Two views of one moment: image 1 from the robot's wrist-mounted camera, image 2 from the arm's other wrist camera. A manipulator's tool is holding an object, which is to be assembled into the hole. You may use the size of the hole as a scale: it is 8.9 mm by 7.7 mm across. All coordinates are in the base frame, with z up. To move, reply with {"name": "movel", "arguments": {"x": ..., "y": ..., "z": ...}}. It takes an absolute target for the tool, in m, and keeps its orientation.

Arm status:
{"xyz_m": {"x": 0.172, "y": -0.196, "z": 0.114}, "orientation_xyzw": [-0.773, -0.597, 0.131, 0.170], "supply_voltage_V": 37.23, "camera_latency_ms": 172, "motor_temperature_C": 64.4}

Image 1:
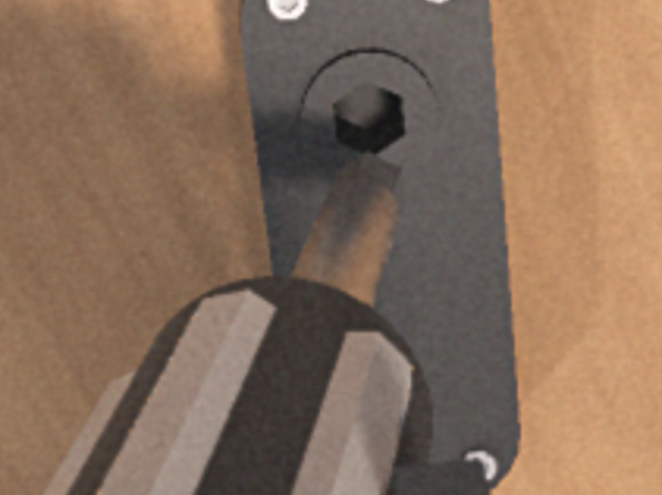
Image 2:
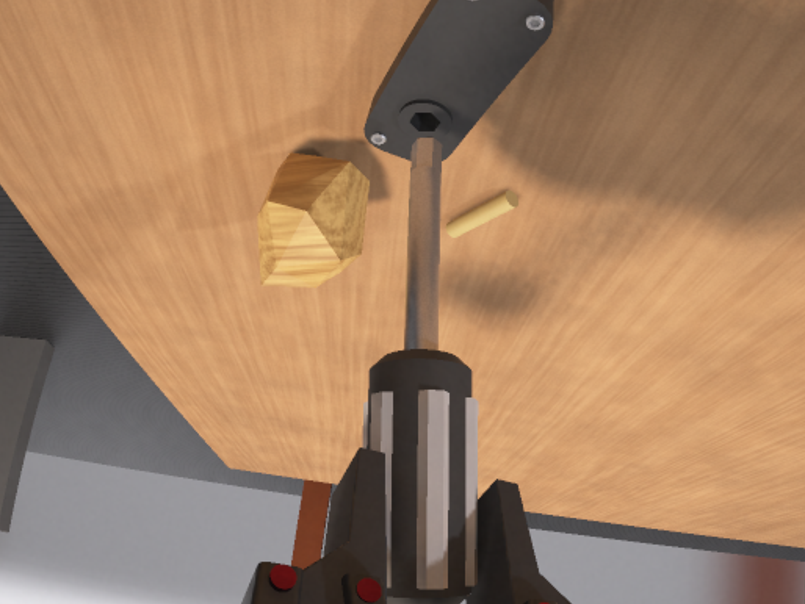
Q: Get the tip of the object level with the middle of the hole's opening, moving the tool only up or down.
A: {"name": "movel", "arguments": {"x": 0.172, "y": -0.196, "z": 0.103}}

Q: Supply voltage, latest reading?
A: 37.23 V
